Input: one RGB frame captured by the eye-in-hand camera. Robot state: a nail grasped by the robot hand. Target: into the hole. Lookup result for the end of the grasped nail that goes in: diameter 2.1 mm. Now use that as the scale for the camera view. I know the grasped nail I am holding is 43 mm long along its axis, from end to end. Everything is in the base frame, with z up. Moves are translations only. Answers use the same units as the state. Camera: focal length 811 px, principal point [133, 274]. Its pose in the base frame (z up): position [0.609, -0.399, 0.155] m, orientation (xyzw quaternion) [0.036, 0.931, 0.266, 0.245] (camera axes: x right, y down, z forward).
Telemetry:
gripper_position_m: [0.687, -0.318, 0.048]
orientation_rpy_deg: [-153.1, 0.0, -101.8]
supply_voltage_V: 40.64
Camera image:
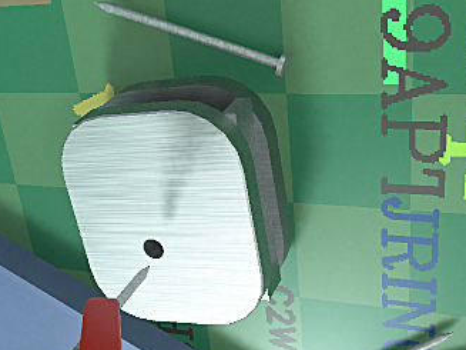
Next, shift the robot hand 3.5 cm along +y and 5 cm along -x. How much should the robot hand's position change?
[-0.050, 0.035, 0.000]
